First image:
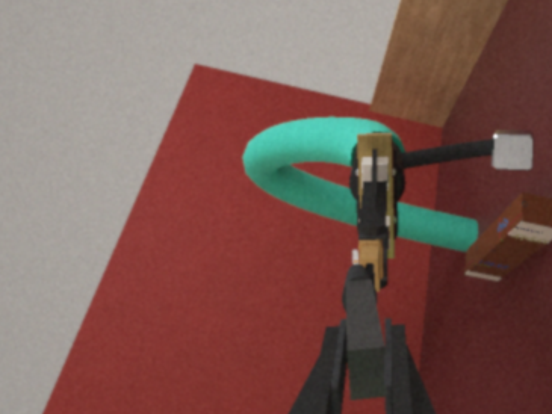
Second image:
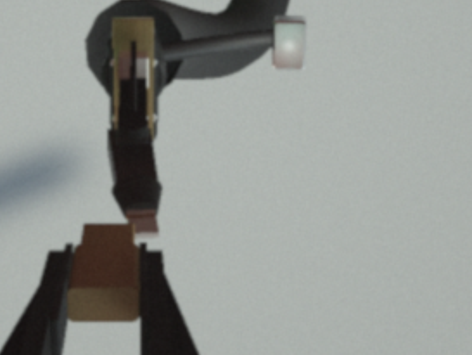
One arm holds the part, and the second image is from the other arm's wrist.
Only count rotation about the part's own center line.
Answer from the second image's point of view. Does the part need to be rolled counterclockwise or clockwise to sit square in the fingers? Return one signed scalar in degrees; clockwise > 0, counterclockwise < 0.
0
